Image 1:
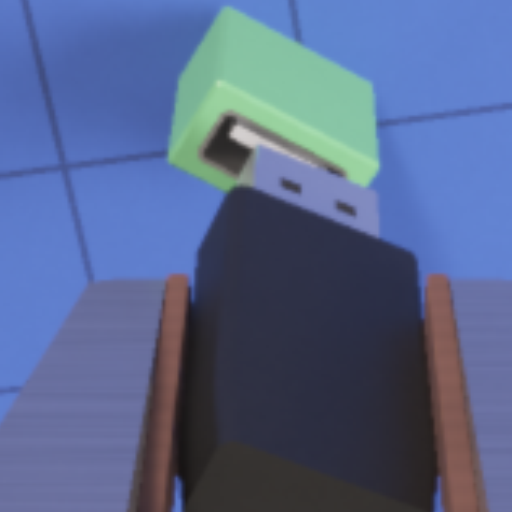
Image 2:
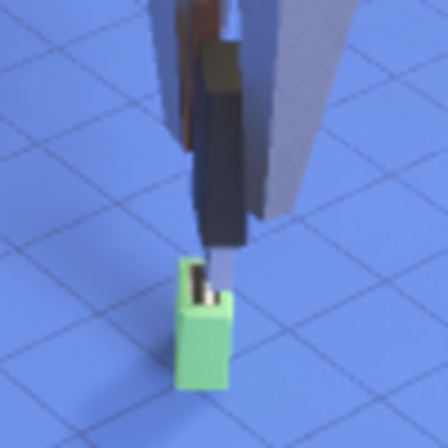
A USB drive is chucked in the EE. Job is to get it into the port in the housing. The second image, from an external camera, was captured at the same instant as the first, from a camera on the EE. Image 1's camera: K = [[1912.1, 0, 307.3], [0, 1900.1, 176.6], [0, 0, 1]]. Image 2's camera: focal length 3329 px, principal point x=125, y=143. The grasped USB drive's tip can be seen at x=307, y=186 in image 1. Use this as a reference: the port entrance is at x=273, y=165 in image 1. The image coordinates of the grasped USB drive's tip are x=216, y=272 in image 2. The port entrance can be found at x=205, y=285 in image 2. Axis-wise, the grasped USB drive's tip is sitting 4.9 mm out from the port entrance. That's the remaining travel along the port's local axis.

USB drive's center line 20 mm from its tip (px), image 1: x=307, y=305
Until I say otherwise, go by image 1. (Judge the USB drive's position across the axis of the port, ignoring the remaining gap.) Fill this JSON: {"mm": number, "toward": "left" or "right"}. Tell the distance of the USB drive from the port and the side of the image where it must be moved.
{"mm": 3.1, "toward": "left"}
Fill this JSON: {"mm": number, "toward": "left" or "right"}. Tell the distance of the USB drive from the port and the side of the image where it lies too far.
{"mm": 3.1, "toward": "right"}
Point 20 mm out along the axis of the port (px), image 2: x=210, y=199
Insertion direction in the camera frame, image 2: [-0.04, 0.82, 0.57]
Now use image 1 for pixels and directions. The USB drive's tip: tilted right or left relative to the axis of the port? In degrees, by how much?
0°
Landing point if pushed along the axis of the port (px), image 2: x=215, y=293
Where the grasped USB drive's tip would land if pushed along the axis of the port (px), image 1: x=307, y=161
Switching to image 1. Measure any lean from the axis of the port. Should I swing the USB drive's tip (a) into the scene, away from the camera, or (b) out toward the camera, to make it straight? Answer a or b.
a
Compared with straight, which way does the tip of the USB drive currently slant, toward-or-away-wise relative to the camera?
Toward the camera
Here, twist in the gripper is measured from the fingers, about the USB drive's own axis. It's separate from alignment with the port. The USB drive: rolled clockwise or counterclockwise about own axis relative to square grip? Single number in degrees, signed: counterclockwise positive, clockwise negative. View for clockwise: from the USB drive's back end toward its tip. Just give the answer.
-25
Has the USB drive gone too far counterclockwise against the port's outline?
Yes
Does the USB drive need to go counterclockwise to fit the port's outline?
No
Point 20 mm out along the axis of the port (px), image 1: x=269, y=272
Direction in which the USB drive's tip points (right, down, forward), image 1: [0.00, -0.48, 0.88]
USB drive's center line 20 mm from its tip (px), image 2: x=220, y=186
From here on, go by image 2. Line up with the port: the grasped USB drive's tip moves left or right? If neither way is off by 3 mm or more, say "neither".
neither
